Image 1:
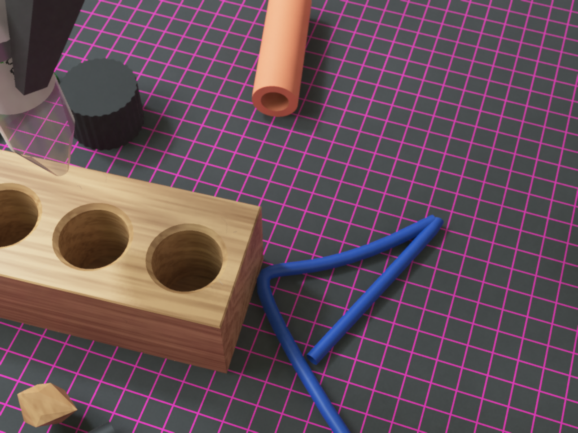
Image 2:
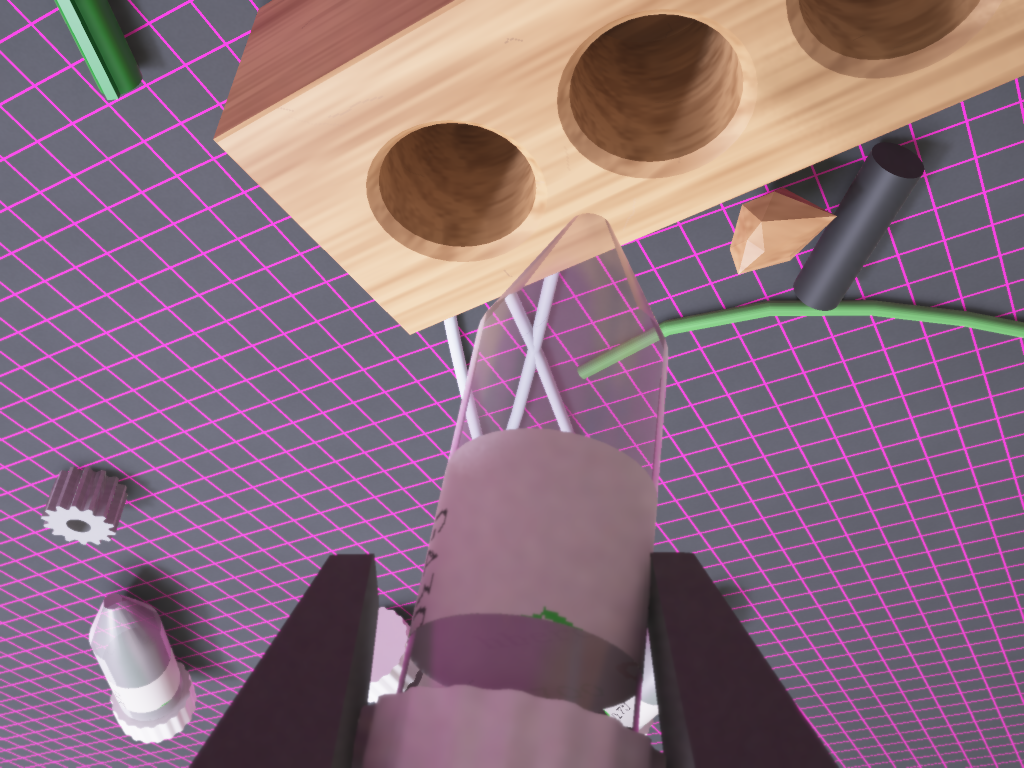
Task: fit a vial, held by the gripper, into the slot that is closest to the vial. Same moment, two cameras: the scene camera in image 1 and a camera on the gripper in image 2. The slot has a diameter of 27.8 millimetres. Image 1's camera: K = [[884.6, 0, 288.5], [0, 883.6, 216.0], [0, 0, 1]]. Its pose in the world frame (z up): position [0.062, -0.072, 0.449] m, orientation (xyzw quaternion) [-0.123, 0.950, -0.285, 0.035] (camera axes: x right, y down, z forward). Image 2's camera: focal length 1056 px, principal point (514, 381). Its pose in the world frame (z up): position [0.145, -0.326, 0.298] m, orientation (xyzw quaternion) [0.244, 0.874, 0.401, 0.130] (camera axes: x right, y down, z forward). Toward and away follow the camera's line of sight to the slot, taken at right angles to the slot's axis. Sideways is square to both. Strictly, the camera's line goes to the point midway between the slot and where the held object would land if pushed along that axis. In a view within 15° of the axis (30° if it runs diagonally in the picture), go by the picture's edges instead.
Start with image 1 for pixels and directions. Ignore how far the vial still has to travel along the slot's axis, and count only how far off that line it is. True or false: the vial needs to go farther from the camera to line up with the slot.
False
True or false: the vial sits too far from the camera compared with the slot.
True
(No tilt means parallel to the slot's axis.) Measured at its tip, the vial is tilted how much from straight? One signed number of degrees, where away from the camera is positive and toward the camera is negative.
-5°
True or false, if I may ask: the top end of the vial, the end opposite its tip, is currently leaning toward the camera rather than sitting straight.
False
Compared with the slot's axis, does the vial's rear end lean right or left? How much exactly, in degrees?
5° left
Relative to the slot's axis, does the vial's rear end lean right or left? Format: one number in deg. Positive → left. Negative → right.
5
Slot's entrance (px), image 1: (92, 236)
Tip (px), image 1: (60, 169)
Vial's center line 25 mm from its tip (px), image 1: (37, 124)
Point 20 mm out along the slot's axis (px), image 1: (83, 207)
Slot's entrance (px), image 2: (656, 99)
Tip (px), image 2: (589, 229)
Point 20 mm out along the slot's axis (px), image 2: (663, 179)
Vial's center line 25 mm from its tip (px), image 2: (568, 368)
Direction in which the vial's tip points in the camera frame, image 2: [0.15, -0.79, 0.60]
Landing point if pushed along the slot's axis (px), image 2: (586, 94)
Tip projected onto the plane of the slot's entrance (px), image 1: (77, 217)
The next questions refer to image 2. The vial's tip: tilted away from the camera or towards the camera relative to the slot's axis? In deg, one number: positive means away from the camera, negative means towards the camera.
-2
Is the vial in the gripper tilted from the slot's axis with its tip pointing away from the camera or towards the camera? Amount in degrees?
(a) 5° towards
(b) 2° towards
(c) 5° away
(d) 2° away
b
